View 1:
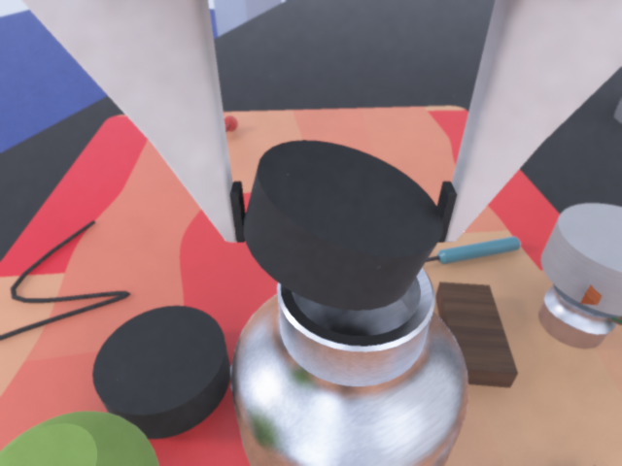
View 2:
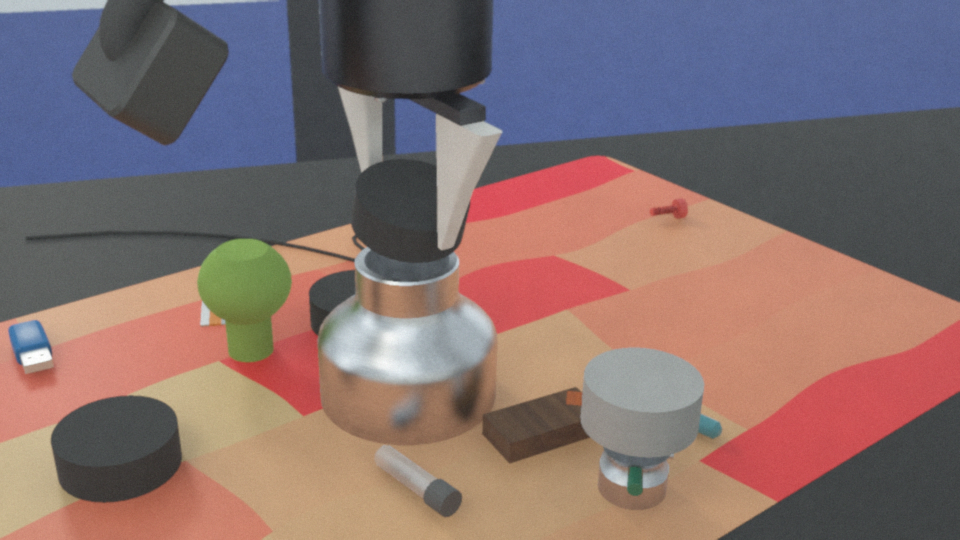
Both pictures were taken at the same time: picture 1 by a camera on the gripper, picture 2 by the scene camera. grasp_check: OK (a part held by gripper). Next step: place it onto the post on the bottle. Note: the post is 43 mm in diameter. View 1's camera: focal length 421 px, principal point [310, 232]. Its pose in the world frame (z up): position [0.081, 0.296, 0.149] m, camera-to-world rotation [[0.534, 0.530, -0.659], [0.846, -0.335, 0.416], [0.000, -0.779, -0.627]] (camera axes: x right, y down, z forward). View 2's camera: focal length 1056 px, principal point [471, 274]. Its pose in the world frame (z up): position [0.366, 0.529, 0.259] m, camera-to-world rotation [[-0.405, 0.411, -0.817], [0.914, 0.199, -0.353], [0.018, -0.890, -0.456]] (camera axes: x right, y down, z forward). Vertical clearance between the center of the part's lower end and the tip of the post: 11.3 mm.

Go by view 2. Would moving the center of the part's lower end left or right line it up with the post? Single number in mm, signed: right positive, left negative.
0
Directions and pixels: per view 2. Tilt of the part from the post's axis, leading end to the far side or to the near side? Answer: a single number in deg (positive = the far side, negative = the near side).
+14
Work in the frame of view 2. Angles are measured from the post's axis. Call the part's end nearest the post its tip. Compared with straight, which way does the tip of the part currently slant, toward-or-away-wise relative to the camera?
Away from the camera
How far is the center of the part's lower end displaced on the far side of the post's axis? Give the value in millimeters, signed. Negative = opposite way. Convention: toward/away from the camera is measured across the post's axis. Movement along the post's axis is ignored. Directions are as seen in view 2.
+8
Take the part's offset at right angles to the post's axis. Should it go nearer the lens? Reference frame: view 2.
Yes
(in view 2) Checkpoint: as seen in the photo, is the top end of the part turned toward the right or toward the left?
right
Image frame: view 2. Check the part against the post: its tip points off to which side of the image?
Left
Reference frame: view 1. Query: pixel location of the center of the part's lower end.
[330, 242]
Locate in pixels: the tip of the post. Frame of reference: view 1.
[355, 283]
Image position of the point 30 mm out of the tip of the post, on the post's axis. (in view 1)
[364, 192]
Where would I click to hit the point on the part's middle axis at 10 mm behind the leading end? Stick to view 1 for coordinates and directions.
[343, 212]
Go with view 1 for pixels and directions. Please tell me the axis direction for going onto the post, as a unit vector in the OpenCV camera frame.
[0.00, 0.78, 0.63]
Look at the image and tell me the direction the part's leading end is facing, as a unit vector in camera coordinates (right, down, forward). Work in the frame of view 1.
[-0.29, 0.75, 0.59]
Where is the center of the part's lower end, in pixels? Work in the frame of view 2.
[407, 226]
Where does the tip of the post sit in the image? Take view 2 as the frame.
[407, 259]
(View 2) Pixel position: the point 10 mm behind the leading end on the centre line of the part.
[410, 207]
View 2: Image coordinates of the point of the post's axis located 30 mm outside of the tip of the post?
[406, 191]
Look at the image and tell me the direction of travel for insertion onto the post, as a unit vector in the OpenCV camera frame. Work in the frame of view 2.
[-0.02, 0.89, 0.46]
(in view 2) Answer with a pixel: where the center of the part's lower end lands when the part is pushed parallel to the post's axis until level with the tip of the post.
[407, 250]
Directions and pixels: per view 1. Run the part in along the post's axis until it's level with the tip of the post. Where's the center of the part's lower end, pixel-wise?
[329, 272]
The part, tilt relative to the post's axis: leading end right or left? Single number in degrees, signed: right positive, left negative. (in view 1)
-17
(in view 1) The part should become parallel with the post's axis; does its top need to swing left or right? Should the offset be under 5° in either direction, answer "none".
Left
